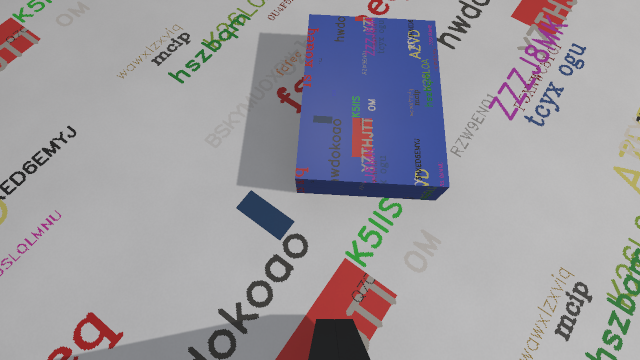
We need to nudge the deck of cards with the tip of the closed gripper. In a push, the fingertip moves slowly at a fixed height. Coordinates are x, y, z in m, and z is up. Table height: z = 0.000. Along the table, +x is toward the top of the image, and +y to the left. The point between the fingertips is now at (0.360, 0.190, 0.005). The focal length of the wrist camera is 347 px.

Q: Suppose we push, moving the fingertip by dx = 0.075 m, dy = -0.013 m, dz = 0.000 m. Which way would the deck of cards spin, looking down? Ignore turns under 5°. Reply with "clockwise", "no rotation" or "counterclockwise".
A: no rotation

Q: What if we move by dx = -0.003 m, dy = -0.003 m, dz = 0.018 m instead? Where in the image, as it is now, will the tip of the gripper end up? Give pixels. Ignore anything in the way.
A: (346, 352)
